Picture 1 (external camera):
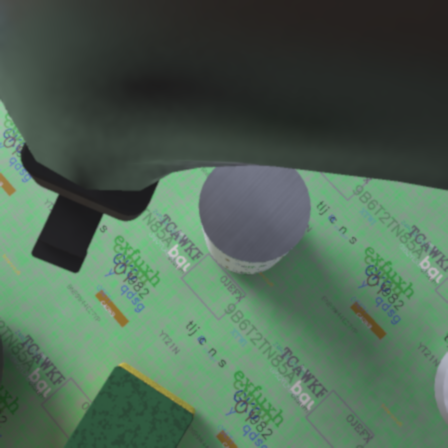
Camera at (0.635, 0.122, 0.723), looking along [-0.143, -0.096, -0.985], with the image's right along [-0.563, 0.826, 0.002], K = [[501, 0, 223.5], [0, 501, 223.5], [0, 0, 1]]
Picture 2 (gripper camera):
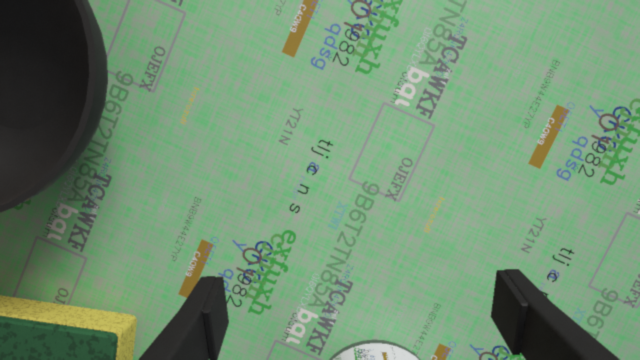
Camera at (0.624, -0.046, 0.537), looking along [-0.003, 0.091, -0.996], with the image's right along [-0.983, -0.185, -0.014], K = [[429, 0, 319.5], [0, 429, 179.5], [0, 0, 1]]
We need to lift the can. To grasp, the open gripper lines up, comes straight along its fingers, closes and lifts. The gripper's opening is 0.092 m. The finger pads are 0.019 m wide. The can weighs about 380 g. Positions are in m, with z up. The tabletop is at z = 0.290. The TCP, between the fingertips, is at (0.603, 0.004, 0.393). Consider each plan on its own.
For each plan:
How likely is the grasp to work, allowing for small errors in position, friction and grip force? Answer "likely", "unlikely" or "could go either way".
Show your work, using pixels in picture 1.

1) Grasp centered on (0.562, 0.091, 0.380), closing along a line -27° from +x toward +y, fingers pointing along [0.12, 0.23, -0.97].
Open fingertips: (186, 230) and (301, 169)
Their height above the table: 0.090 m
Way in: clear.
The fingers overlap it by 0.024 m from their tips.
Width at the pads: 0.073 m
Once gripped, the pads press on it about 5° from head-on.
Weight: about 380 g
Center of mass: (250, 220)
The pads can hold that.
Answer: likely

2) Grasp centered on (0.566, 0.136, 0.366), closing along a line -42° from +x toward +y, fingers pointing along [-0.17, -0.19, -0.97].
Open fingertips: (230, 257) and (354, 227)
Their height above the table: 0.076 m
Way in: a finger hits the can at (231, 256).
Answer: unlikely

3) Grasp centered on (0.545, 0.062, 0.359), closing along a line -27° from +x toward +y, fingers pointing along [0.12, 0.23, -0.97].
Open fingertips: (169, 194) and (277, 137)
Their height above the table: 0.069 m
Way in: clear.
The fingers overlap it by 0.006 m from their tips.
They only catch its edge, so the first finger pushes it aside.
Answer: unlikely

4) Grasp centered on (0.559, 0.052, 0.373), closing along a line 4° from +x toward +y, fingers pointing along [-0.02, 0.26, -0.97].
Open fingertips: (169, 222) and (234, 115)
Their height above the table: 0.083 m
Way in: clear.
Between the pads: nothing. They close 0.002 m to the side of it.
Answer: unlikely

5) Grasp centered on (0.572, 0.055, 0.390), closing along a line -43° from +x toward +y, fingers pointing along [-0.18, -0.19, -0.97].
Open fingertips: (128, 193) and (260, 164)
Their height above the table: 0.100 m
Way in: a finger hits the can at (275, 175).
Answer: unlikely

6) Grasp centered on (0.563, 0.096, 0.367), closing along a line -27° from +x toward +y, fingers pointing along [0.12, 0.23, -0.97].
Open fingertips: (193, 238) and (304, 179)
Their height above the table: 0.077 m
Way in: clear.
The fingers overlap it by 0.037 m from their tips.
Width at the pads: 0.073 m
Once gripped, the pads press on it head-on.
Weight: about 380 g
Center of mass: (250, 220)
The pads can hold that.
Answer: likely

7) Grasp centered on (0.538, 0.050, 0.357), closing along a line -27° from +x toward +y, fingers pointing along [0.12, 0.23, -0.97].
Open fingertips: (162, 178) and (269, 123)
Their height above the table: 0.067 m
Way in: clear.
Between the pads: nothing. They close 0.012 m to the side of it.
Answer: unlikely

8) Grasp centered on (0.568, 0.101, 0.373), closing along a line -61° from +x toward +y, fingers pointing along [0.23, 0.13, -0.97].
Open fingertips: (187, 210) and (316, 221)
Their height above the table: 0.083 m
Way in: clear.
The fingers overlap it by 0.031 m from their tips.
Width at the pads: 0.073 m
Once gripped, the pads press on it head-on.
Weight: about 380 g
Center of mass: (250, 220)
The pads can hold that.
Answer: likely
